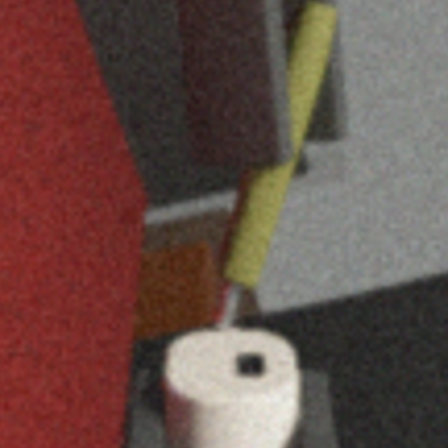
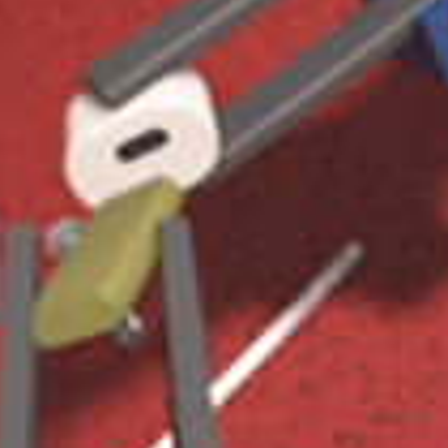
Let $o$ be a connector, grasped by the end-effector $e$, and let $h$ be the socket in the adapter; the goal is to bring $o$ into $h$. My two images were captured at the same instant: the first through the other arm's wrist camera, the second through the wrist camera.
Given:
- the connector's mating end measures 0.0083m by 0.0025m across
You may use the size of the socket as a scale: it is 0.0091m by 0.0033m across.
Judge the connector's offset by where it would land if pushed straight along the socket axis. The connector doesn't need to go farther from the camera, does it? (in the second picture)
No, it doesn't.
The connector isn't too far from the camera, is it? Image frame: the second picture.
Yes, it is.
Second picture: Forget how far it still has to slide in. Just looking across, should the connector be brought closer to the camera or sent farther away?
closer
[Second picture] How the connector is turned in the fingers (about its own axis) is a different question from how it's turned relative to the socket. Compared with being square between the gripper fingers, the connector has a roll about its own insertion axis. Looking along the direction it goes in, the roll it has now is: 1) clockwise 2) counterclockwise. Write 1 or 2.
2
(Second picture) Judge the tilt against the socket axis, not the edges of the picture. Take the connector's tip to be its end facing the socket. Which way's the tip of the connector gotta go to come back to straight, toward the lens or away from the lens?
Toward
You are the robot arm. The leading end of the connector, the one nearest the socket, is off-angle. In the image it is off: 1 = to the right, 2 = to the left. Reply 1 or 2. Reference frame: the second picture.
1
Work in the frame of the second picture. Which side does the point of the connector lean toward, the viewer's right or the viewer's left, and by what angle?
The viewer's right, 15°
